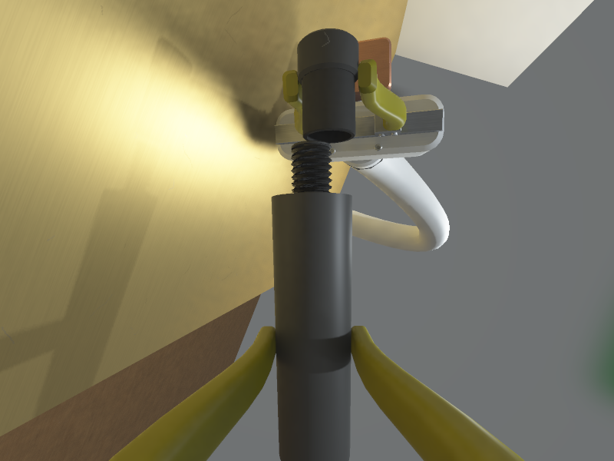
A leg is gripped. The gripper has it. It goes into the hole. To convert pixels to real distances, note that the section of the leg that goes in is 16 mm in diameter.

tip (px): [311, 145]
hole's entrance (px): [329, 137]
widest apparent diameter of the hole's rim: 45 px
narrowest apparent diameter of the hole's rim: 12 px
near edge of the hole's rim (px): [329, 130]
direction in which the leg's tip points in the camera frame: [-0.01, -1.00, -0.01]
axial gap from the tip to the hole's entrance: 2.6 mm
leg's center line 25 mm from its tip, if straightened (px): [312, 211]
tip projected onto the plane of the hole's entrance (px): [311, 139]
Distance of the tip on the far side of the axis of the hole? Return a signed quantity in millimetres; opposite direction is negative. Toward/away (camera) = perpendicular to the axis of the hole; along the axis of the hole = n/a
2.0
